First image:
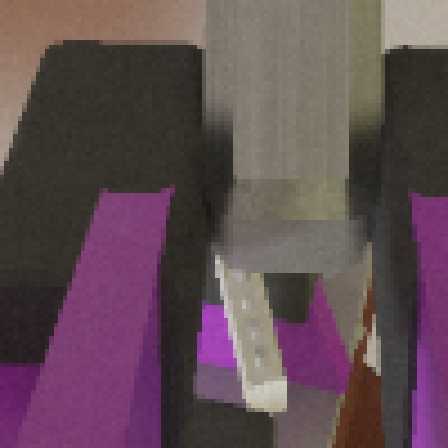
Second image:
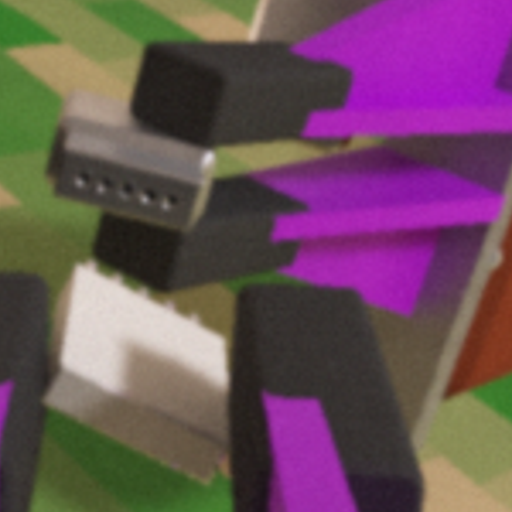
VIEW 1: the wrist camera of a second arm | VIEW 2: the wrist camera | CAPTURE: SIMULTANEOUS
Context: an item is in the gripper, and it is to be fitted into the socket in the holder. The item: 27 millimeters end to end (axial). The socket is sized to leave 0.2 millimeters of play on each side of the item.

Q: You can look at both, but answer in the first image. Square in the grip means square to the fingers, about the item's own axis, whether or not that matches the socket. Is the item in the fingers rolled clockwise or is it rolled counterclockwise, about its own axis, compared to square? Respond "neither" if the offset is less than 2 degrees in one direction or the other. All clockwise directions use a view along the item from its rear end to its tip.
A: Clockwise
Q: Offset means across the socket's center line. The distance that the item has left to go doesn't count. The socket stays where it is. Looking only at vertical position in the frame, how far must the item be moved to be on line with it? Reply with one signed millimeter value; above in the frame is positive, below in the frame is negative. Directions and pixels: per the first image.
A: +1.3 mm
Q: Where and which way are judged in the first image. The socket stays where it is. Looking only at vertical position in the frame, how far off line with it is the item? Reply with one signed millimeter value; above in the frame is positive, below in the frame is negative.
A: -1.3 mm
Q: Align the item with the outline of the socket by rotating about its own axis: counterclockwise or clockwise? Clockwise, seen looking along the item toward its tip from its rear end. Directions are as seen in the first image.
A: Counterclockwise
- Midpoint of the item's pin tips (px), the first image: (247, 293)
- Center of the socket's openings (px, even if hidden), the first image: (291, 146)
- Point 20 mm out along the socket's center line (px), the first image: (290, 217)
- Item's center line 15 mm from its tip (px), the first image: (250, 324)
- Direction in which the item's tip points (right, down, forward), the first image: [-0.01, -0.21, -0.98]
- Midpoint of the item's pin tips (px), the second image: (142, 293)
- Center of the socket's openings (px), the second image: (128, 190)
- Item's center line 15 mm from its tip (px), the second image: (139, 359)
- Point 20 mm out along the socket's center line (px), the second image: (123, 245)
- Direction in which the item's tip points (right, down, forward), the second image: [0.04, -0.42, 0.91]
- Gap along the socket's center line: 4.28 cm
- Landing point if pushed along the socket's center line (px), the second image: (148, 163)
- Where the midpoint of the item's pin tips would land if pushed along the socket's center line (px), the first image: (235, 167)
